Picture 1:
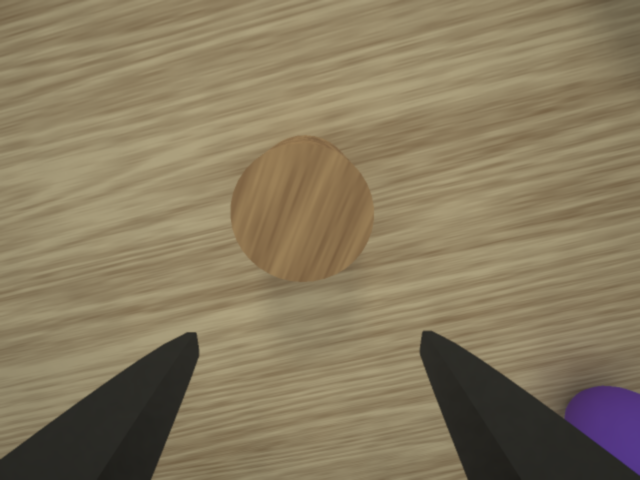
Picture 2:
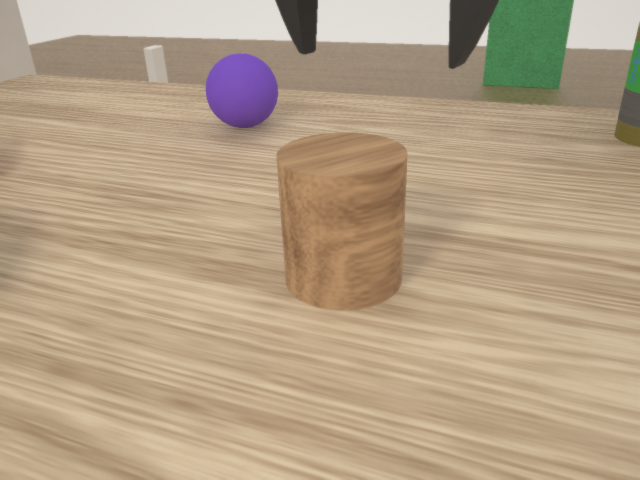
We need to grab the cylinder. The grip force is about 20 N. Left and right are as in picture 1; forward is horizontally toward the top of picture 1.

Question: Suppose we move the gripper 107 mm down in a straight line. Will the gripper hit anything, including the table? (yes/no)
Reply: yes
